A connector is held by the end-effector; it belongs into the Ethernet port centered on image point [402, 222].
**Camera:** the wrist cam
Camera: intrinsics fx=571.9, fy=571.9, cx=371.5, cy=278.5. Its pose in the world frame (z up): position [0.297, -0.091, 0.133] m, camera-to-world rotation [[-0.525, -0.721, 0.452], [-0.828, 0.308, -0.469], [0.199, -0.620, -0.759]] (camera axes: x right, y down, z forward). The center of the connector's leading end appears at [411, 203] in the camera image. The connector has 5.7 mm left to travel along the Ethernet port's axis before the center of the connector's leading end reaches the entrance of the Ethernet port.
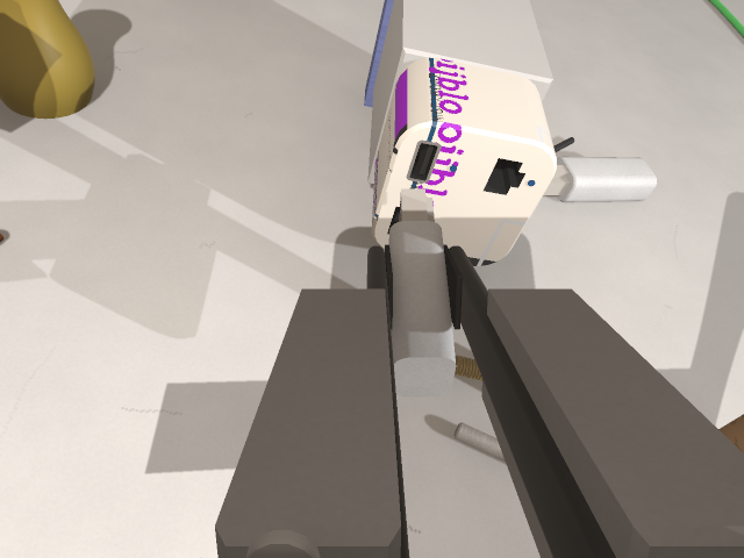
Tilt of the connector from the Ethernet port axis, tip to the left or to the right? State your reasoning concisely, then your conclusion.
Tip at [411, 203]
50 mm back along its center line: [421, 357]
If it were straight, that would be at [413, 356]
The difference has a component of 8.1 px to the right
At about 4.47 px/mm, that's 8.1 / 4.47 = 1.8 mm
Its rear end leans asin(1.8 / 50) = 2° that way, so its tip points to the left
Answer: Left
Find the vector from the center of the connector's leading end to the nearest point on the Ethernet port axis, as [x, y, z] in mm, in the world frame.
[-0.3, -0.5, -13.3]
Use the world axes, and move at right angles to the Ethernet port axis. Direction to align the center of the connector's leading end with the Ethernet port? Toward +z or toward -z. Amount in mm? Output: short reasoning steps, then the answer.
Move to the right ≈ -2.7 mm, along [-0.55, -0.80, 0.25]
Move further from the camera ≈ 13.0 mm, along [-0.14, -0.20, -0.97]
z: -2.7 × 0.25 + 13.0 × -0.97 = -13.3 mm
Answer: 13.3 mm -z
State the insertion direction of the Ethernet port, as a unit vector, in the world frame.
[0.82, -0.57, 0.00]
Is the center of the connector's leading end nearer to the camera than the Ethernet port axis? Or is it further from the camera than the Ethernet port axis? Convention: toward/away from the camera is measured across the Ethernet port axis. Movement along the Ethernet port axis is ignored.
Nearer
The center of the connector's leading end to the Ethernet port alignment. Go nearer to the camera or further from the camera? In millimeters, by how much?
13.0 mm further
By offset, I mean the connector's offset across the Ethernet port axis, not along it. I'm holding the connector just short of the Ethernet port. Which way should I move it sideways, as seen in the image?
Left.
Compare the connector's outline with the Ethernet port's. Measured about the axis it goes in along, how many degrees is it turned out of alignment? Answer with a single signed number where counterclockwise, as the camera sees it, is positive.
+11 degrees
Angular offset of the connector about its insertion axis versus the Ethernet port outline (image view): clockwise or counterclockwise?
counterclockwise
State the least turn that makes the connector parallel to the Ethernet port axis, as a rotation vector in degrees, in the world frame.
[0, 0, -2]
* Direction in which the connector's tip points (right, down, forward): [0.00, -0.77, 0.63]
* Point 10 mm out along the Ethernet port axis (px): [402, 246]
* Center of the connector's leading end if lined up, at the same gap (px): [402, 236]
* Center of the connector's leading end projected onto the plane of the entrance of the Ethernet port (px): [411, 190]
